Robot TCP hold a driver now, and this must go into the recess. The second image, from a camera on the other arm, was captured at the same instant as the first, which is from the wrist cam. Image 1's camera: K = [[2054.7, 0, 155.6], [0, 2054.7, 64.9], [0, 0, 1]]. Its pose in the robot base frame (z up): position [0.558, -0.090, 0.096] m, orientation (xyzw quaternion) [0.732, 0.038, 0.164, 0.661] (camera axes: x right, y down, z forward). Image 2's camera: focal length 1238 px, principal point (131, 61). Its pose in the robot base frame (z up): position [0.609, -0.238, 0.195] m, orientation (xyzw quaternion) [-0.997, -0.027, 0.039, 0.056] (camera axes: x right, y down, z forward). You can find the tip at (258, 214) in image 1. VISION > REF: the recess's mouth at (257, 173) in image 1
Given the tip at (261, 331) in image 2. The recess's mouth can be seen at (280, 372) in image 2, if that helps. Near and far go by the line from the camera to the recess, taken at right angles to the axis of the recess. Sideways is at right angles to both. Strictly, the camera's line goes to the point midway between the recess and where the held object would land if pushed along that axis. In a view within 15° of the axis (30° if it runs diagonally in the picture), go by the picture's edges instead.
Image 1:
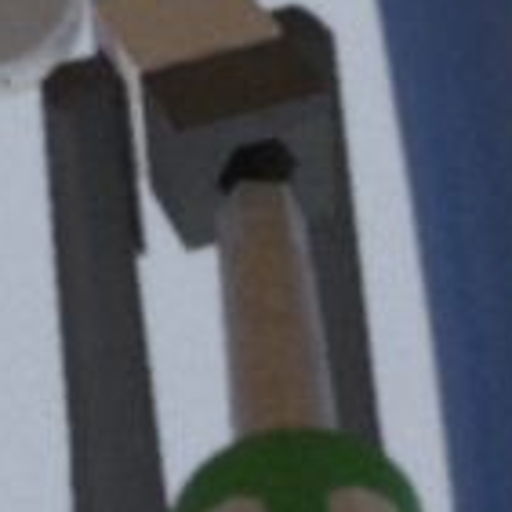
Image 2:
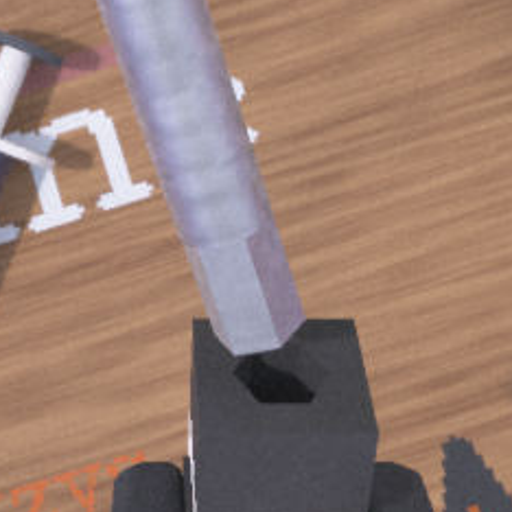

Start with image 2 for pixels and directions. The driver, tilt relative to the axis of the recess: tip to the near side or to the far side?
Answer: Near side

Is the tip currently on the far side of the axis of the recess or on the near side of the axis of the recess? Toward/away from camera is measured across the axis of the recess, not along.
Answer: Near side

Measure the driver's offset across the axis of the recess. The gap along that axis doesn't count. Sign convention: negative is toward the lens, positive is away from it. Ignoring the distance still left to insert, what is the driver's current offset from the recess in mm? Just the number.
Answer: -0.7

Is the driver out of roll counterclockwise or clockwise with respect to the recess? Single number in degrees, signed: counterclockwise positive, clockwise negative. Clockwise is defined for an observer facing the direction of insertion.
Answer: -8

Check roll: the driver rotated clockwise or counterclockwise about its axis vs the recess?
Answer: Clockwise

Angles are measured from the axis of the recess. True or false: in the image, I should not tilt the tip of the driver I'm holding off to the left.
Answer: False

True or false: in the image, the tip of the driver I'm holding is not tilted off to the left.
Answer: True

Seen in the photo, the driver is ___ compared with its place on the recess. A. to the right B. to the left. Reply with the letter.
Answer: B

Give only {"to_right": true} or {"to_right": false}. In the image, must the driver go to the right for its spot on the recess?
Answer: {"to_right": true}
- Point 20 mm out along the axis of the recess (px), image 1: (356, 316)
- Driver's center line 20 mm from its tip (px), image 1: (273, 342)
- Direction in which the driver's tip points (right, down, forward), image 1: [-0.01, -0.39, 0.92]
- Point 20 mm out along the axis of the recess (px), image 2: (298, 167)
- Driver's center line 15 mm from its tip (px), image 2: (205, 163)
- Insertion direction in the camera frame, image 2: [0.00, 0.86, 0.52]
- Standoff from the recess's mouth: 4.7 mm
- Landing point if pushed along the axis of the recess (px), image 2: (258, 376)
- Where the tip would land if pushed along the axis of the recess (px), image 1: (237, 182)
